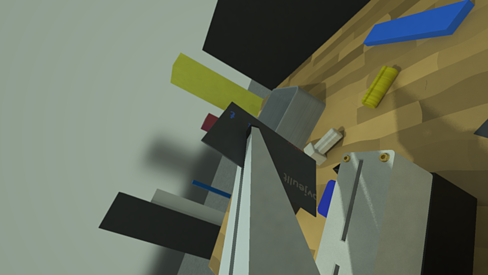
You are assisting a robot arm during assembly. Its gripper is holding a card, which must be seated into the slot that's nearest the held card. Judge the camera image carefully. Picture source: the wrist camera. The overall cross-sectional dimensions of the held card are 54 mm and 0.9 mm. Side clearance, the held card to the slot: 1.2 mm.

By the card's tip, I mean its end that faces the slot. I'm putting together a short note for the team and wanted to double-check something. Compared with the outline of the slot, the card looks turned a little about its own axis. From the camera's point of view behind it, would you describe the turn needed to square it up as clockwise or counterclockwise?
Clockwise
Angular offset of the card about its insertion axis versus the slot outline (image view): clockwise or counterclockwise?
counterclockwise
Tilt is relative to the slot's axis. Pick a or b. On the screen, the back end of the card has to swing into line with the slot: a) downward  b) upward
a
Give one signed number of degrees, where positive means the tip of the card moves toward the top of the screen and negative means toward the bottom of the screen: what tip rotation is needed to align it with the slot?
9
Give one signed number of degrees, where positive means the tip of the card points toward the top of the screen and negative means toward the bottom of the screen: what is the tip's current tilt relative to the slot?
-9
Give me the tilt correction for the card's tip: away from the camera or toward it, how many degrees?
Away from the camera, 8°
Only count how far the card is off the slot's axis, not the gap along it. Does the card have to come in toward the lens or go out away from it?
in
